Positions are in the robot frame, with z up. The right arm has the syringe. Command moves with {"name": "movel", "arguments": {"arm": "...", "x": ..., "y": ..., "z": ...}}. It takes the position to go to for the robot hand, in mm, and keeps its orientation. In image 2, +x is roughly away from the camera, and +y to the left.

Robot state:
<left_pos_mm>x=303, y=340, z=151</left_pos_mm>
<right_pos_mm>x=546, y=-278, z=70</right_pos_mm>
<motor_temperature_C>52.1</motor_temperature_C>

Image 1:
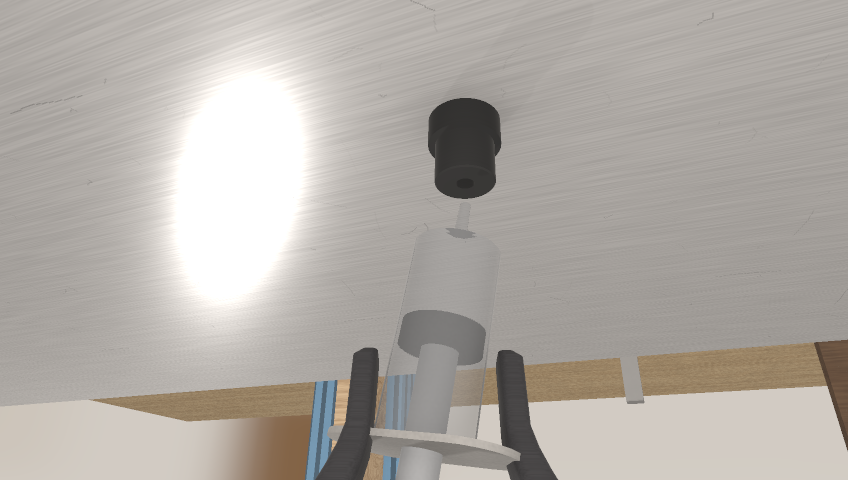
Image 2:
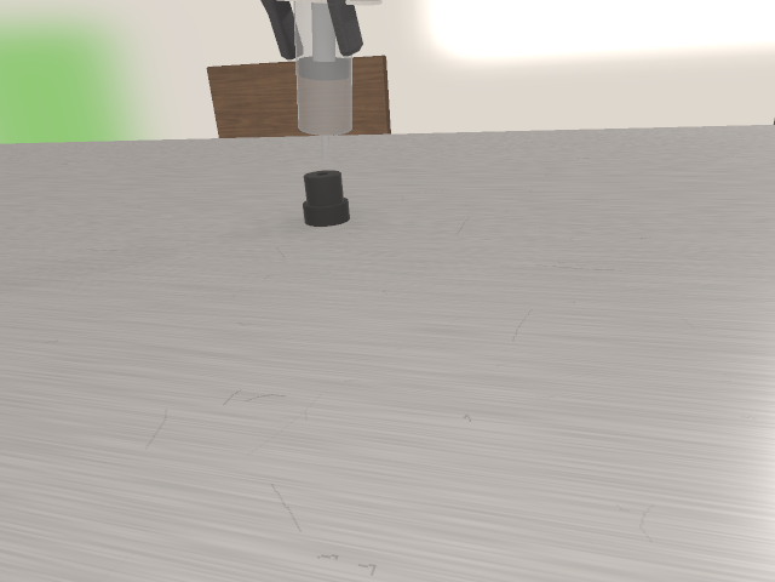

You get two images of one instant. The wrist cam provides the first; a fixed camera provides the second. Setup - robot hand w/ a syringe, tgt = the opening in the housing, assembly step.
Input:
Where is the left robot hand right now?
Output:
x=303, y=340, z=151
